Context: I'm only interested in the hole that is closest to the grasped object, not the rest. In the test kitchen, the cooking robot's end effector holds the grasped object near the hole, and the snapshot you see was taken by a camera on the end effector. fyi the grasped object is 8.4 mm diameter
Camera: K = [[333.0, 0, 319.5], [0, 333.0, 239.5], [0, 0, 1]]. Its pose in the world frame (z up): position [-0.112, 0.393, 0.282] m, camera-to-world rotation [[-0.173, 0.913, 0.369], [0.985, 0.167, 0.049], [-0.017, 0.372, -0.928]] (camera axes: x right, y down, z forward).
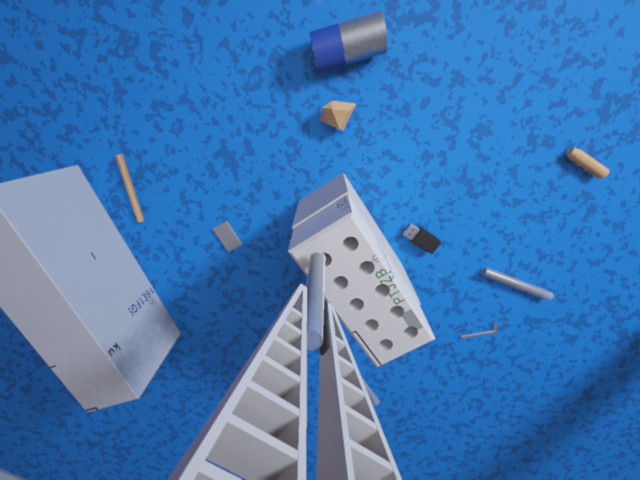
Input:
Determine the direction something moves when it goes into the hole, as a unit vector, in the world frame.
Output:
[0.00, 0.00, -1.00]
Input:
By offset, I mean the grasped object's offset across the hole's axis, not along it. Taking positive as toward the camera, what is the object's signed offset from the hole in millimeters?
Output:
+3.9 mm
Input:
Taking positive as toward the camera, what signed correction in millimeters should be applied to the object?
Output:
-3.9 mm
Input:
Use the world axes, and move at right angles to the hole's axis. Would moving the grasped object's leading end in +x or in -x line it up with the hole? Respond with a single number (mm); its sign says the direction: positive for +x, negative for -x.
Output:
3.3
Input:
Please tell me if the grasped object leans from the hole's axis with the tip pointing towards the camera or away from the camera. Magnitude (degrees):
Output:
1.1° away
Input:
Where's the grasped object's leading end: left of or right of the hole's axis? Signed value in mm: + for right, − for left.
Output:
-3.6
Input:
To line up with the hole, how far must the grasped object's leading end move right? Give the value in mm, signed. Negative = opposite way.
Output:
3.6
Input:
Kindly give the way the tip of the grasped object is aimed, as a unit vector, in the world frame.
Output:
[0.02, 0.01, -1.00]
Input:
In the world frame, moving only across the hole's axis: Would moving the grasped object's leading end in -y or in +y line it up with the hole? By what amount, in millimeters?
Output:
4.1 mm +y
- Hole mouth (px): [324, 259]
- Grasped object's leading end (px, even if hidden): [317, 257]
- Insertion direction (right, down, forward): [0.02, -0.37, 0.93]
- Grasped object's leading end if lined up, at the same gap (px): [324, 263]
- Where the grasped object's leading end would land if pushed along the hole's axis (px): [317, 253]
